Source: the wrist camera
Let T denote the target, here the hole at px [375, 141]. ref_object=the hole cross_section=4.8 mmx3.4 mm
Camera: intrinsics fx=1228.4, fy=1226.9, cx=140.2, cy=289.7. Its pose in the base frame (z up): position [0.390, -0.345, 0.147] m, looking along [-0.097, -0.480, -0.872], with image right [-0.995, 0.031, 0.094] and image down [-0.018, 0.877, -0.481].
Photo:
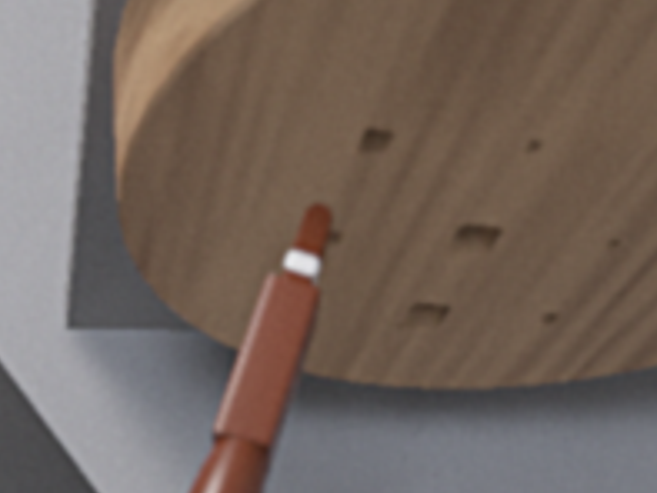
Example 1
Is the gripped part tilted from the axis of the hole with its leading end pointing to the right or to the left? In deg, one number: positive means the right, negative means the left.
19
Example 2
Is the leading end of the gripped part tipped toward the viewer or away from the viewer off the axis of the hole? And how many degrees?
10° away
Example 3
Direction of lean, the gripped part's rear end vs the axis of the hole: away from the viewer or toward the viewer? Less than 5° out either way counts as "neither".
toward
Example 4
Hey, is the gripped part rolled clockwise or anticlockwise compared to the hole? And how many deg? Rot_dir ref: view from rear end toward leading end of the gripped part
Unclear from this view: somewhere between 2° clockwise and 33° anticlockwise. I'd look again from closer, or from another side.
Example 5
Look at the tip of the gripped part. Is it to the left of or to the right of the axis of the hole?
left
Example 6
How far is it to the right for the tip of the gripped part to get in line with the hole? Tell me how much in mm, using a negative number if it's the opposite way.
6.3
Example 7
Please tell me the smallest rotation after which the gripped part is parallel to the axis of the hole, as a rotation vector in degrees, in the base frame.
[-3, 0, 21]
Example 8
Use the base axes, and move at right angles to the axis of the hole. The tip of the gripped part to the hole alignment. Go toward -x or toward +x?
-x
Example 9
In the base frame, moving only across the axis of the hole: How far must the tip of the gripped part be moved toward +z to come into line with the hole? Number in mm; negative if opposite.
-3.3
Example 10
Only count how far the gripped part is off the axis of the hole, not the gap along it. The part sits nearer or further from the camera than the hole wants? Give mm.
Nearer, 5.6 mm.
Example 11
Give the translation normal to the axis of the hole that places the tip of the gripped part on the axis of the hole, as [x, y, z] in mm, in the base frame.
[-7.7, 0.0, -3.3]
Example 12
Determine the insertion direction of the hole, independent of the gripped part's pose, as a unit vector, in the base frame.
[0.00, -1.00, 0.00]
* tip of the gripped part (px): [322, 210]
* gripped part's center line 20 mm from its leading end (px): [267, 374]
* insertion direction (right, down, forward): [-0.03, -0.88, 0.48]
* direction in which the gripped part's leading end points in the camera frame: [0.33, -0.78, 0.53]
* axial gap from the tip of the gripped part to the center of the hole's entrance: 11.1 mm
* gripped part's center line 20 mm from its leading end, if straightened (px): [344, 394]
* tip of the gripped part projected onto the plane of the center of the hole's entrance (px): [311, 121]
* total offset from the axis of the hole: 8.4 mm
